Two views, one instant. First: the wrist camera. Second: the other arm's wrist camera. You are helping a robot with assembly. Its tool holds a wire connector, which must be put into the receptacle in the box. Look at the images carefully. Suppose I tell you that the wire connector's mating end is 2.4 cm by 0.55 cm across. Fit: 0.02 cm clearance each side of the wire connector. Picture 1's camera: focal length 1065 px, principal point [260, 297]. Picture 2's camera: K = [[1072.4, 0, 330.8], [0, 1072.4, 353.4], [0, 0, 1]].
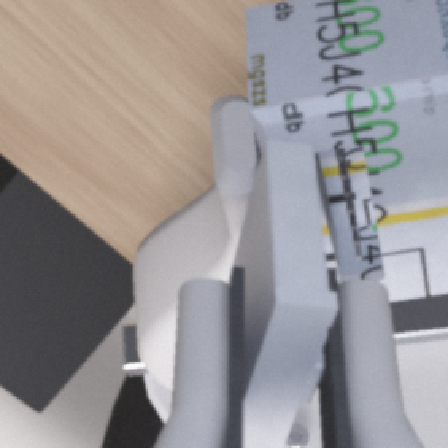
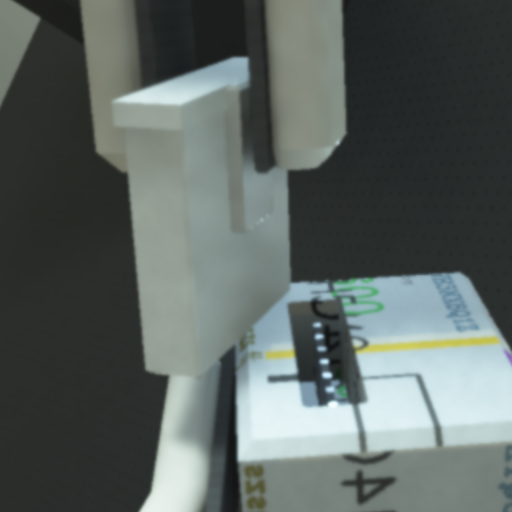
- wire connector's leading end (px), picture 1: [267, 216]
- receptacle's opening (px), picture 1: [351, 220]
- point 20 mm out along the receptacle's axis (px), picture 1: [366, 357]
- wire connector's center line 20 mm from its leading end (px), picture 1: [277, 351]
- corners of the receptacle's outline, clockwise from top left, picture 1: [310, 153], [362, 144], [386, 279], [341, 286]
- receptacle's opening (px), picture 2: [323, 347]
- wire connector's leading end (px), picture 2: [224, 328]
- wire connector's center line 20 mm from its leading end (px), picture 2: [213, 124]
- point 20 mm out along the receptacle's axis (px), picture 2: [316, 141]
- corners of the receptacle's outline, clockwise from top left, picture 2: [286, 302], [341, 298], [369, 403], [302, 408]
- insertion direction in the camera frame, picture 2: [0.03, 0.91, 0.42]
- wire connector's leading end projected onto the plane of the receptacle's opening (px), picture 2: [225, 336]
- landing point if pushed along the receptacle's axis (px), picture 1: [267, 210]
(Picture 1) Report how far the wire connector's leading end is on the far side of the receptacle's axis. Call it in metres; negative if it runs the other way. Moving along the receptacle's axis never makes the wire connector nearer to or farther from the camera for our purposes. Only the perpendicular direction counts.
-0.0030
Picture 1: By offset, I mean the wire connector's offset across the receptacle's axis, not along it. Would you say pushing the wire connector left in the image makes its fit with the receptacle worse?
Yes
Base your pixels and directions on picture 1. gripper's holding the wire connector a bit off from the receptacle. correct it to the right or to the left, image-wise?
to the right
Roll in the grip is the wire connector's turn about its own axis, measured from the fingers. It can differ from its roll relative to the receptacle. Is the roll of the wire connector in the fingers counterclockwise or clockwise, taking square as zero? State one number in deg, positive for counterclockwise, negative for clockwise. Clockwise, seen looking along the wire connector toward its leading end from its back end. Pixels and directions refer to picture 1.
-10.1
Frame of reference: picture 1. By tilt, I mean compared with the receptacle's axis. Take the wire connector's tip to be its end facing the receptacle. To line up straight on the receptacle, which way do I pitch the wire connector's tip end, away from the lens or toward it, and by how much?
Toward the lens, 1.8°
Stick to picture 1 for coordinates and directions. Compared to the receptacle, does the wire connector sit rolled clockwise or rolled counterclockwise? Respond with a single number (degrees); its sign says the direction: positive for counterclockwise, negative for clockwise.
-23.0
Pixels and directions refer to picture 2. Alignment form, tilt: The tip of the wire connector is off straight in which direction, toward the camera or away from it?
The tip is off straight by 1.7° toward the camera.
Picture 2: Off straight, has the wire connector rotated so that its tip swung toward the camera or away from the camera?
Toward the camera
